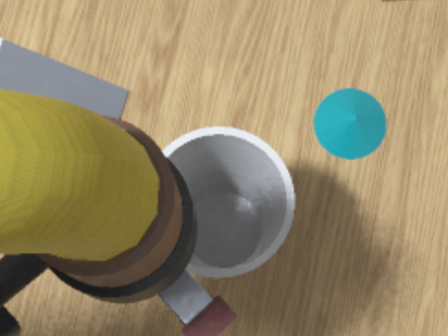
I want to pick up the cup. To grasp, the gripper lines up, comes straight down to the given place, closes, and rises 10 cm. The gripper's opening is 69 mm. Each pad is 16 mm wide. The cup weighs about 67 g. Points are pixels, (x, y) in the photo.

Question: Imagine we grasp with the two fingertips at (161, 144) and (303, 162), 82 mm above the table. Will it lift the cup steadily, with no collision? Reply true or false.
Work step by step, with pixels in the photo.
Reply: Way in: clear.
The fingers overlap it by 27 mm from their tips.
They meet a corner or a slope.
That's too steep for friction to hold.
Answer: false
